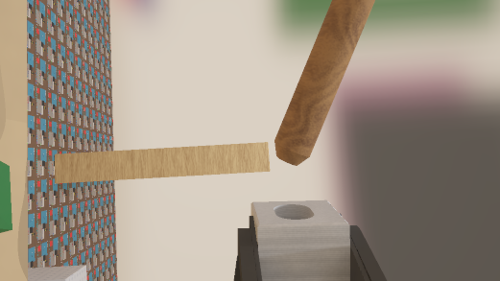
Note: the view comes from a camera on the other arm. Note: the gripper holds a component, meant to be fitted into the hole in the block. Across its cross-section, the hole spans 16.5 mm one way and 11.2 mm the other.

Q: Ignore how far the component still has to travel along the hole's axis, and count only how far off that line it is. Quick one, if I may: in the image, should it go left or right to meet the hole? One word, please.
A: right
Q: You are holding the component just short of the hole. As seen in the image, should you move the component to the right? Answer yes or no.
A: Yes
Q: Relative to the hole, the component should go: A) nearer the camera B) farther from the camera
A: A
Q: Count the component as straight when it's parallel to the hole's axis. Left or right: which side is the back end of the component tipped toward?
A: Right
